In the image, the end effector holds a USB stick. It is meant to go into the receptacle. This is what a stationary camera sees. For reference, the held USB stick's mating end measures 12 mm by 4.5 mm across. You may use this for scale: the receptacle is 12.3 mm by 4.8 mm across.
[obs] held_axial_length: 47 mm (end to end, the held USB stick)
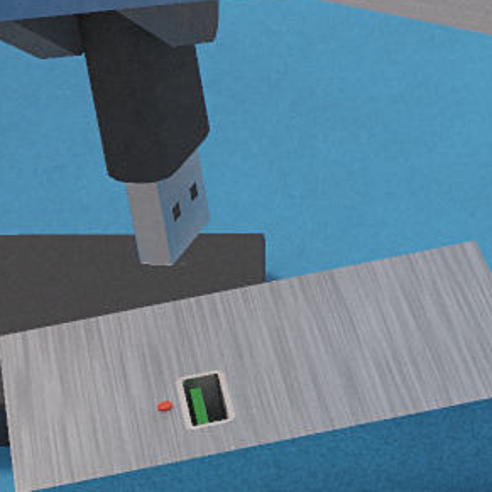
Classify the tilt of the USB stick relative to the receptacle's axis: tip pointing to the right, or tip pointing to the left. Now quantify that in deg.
0°
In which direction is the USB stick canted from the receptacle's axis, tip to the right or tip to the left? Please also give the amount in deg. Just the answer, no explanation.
0°
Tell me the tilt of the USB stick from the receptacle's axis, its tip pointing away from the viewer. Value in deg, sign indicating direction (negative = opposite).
0
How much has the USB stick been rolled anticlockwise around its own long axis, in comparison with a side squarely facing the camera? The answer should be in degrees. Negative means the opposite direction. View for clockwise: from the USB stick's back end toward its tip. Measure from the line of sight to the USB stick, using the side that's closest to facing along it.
-28
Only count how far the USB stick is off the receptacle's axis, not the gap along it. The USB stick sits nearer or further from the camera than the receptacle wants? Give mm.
Nearer, 4.5 mm.
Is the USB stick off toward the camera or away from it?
toward
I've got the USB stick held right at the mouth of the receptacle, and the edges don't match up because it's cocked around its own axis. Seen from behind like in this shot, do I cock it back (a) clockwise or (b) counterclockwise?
b
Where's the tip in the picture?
[176, 242]
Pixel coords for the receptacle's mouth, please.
[205, 399]
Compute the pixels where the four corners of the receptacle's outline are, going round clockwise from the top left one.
[181, 380], [217, 373], [229, 419], [192, 426]
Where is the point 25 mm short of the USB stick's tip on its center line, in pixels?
[141, 56]
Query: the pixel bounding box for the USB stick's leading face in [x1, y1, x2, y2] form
[139, 218, 211, 266]
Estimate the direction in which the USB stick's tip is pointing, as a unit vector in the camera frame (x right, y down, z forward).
[0.16, 0.89, 0.43]
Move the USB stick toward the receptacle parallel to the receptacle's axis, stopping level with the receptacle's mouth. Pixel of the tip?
[208, 416]
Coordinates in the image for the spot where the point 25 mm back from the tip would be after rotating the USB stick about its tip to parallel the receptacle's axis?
[141, 56]
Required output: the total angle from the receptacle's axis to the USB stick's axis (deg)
0°
